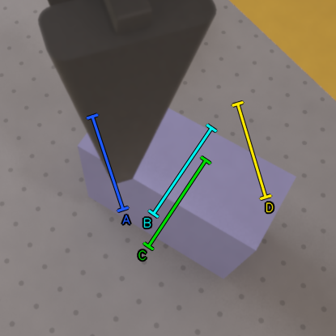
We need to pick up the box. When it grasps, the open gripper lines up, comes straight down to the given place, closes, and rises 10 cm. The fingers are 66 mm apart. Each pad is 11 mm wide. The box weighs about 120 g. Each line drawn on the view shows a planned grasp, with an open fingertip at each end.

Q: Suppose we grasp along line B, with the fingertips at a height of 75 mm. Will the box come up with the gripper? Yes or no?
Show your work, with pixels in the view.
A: Open fingertips: [153, 213] and [211, 128]
Way in: clear.
The fingers overlap it by 12 mm from their tips.
Width at the pads: 49 mm
Once gripped, the pads press on it head-on.
Weight: about 120 g
Center of mass: [176, 188], 2 mm horizontally from the middle of where it's gripped
The pads can hold that.
Answer: Yes
